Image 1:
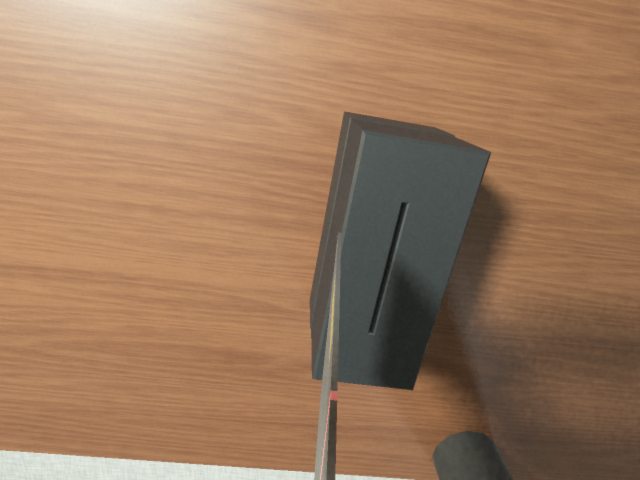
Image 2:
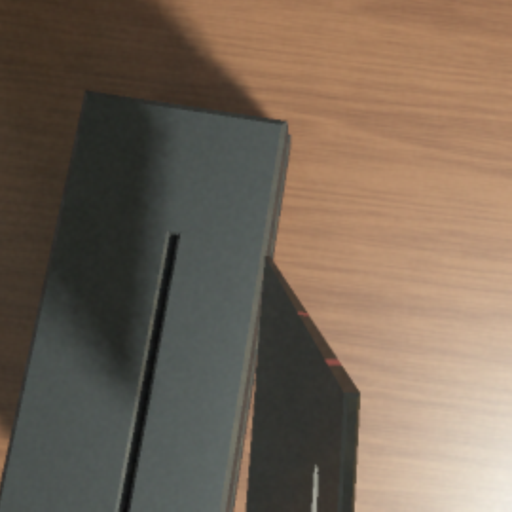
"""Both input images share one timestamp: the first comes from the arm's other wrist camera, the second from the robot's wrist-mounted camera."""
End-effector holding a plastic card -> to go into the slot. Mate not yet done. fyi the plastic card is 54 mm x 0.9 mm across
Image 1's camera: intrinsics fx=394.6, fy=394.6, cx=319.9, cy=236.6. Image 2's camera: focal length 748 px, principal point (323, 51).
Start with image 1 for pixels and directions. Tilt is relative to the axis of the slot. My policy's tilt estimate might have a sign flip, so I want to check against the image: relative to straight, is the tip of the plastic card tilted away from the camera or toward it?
The tip is tilted away from the camera.

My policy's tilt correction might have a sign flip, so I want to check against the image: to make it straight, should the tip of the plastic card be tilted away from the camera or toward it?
The tip should be tilted toward the camera.

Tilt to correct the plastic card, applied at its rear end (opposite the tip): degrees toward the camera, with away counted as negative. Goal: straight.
-2°

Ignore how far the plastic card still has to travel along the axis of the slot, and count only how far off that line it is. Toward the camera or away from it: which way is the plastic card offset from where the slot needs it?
Toward

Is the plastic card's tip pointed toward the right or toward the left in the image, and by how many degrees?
Toward the right, 5°

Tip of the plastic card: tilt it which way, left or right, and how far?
5° to the left

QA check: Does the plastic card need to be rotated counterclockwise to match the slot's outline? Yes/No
No

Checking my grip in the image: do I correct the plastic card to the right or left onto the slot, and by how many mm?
Right, 21.7 mm

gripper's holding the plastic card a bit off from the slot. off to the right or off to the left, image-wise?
to the left
